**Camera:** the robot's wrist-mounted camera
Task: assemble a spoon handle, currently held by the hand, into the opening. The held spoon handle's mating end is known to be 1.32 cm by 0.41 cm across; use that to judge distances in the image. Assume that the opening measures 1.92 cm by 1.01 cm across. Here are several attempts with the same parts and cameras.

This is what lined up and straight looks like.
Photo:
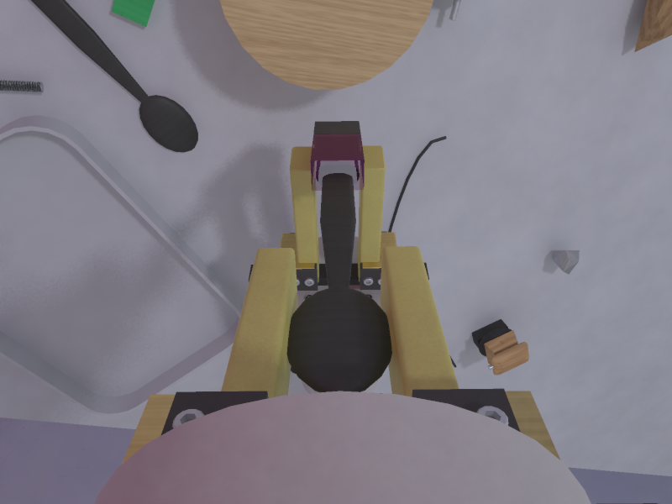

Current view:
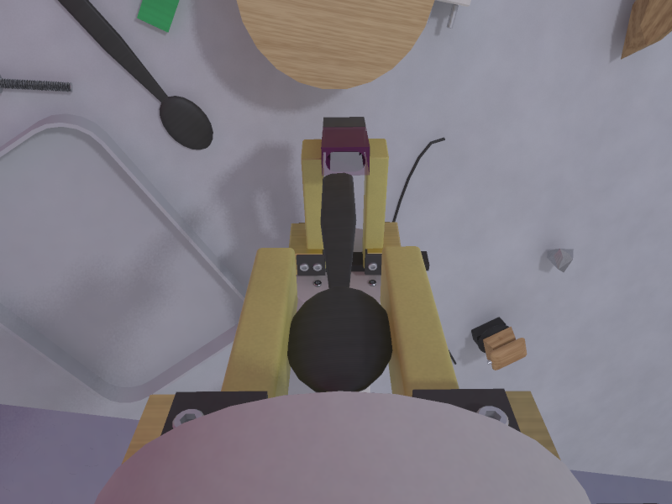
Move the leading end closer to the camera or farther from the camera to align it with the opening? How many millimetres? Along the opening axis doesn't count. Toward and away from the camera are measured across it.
farther, 2.0 mm
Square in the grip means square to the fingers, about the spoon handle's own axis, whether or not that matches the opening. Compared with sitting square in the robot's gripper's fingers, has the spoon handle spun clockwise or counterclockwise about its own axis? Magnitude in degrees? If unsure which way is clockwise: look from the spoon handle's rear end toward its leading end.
counterclockwise, 4°
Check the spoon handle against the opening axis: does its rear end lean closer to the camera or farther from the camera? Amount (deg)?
farther, 2°

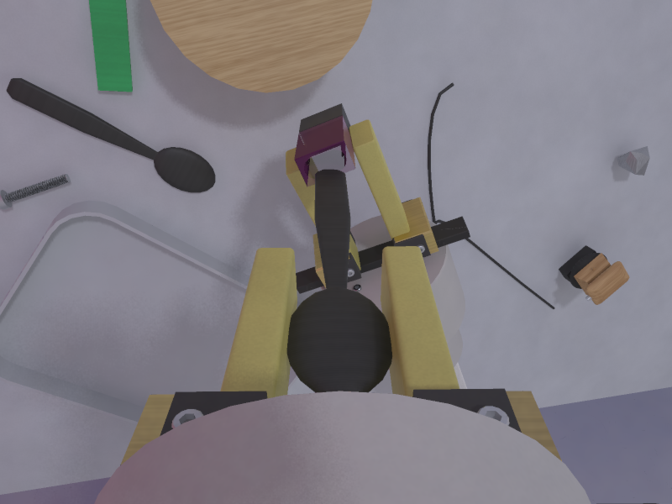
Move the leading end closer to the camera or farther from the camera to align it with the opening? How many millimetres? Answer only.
closer, 2.5 mm
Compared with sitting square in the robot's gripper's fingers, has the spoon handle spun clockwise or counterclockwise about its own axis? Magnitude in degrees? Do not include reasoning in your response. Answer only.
clockwise, 2°
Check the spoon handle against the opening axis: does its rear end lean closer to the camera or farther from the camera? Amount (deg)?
farther, 1°

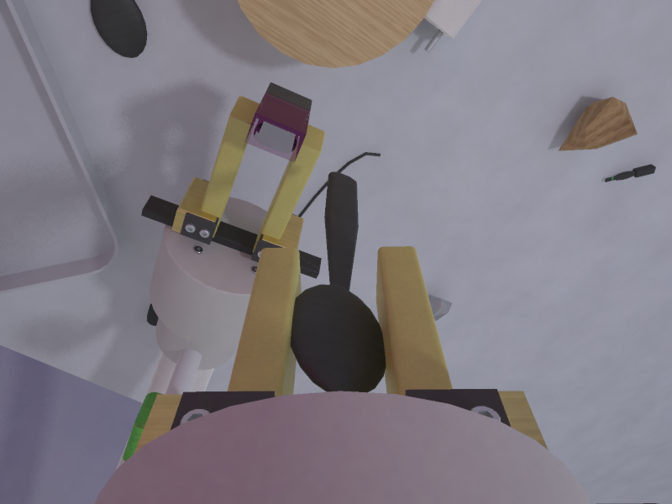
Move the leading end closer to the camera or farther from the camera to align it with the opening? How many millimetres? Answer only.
closer, 10.4 mm
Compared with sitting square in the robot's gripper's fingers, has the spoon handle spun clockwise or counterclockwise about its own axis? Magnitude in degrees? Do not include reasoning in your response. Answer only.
clockwise, 24°
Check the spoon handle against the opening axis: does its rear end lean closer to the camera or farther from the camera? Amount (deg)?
0°
